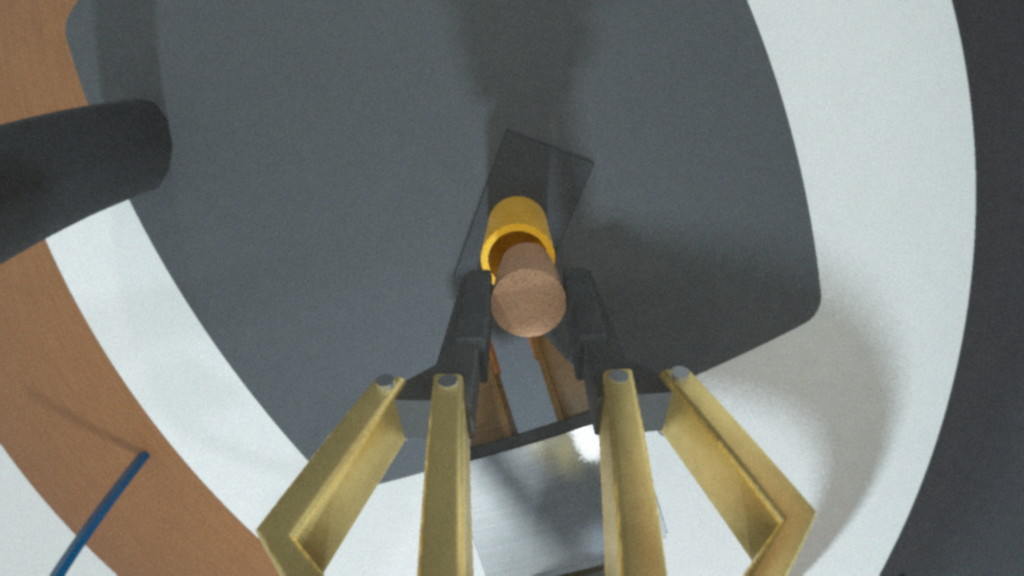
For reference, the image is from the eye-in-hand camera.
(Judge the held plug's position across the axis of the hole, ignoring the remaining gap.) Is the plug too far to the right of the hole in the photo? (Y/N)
Y
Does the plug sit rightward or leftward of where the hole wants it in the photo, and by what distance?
Rightward, 3 mm
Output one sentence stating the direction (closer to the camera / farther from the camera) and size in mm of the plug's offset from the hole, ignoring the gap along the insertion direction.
The plug is 3 mm farther from the camera.
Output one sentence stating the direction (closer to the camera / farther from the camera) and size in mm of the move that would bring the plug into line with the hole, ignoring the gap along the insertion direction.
Move it 3 mm closer to the camera.
